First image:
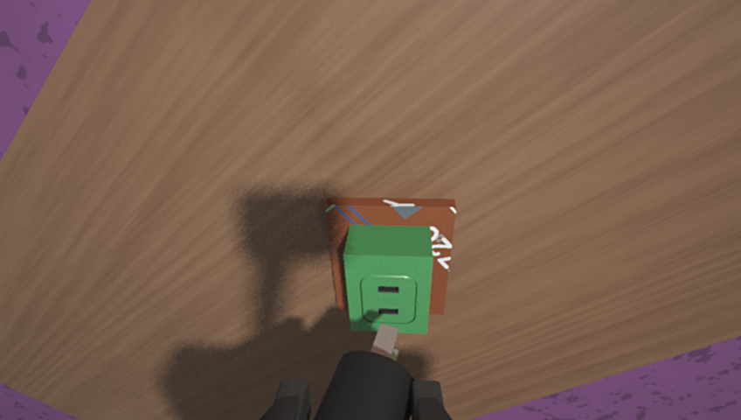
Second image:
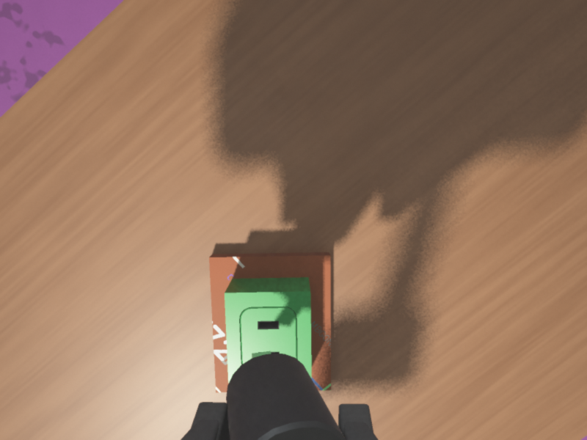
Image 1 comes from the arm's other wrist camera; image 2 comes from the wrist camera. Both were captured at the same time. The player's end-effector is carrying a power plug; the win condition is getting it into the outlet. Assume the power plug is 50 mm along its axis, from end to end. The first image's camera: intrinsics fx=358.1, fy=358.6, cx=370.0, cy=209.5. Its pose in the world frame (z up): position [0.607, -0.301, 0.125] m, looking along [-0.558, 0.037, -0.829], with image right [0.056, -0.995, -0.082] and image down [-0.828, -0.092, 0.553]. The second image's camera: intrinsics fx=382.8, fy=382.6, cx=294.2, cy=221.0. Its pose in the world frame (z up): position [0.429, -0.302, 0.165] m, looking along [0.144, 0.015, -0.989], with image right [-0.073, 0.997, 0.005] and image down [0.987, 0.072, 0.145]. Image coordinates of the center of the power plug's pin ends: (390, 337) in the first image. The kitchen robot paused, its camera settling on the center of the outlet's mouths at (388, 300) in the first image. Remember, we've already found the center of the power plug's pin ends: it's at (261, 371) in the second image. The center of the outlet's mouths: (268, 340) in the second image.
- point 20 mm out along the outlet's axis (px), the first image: (386, 343)
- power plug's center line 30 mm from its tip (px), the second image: (279, 426)
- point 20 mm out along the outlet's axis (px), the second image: (265, 367)
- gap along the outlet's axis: 19 mm
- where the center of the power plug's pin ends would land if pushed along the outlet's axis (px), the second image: (265, 345)
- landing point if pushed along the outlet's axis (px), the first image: (391, 297)

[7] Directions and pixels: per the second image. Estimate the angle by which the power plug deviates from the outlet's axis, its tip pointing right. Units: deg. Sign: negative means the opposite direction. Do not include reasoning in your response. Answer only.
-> -13

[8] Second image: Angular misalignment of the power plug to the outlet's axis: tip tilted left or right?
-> left

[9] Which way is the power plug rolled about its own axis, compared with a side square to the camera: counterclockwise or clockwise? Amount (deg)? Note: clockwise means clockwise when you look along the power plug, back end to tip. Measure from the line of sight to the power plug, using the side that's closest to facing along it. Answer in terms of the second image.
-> clockwise, 15°

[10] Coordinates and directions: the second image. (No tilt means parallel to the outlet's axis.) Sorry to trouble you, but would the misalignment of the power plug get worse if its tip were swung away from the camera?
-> Yes

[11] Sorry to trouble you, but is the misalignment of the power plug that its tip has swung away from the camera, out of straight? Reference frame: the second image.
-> Yes

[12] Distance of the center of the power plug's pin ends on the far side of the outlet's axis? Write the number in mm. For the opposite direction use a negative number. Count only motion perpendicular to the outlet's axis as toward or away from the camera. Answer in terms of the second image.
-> 2

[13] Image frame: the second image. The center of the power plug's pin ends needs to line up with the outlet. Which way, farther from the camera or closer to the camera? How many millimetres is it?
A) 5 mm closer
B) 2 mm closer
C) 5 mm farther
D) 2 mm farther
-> B

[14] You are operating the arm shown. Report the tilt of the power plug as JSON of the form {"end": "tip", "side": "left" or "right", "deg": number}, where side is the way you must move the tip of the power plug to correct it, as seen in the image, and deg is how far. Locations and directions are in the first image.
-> {"end": "tip", "side": "left", "deg": 14}

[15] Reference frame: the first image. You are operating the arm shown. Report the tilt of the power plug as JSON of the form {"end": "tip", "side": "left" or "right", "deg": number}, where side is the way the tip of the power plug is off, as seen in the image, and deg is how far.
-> {"end": "tip", "side": "right", "deg": 14}
